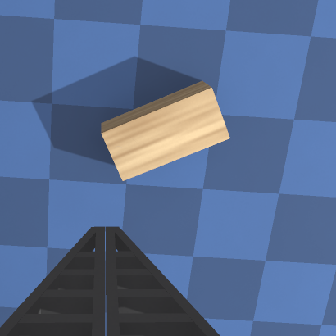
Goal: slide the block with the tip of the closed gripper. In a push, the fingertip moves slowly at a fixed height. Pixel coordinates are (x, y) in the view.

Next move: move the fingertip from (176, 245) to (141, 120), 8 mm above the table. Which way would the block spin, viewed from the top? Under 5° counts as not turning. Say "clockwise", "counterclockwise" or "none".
clockwise
